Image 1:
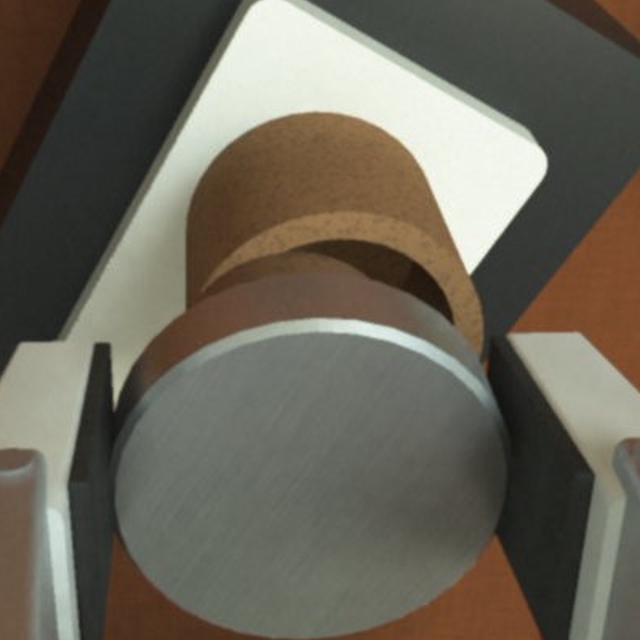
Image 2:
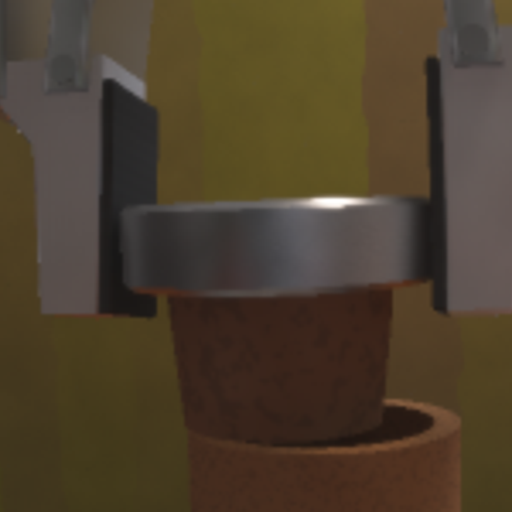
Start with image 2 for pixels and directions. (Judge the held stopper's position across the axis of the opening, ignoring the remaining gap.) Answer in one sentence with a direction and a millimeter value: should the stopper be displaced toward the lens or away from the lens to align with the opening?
It should be displaced 1.3 mm toward the lens.
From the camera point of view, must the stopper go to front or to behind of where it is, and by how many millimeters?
To front, 1.3 mm
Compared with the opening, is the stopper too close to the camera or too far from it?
Too far
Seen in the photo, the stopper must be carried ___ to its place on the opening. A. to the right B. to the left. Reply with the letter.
A
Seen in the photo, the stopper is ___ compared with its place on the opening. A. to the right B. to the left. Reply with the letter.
B
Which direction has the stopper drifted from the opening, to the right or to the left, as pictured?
It has drifted to the left.
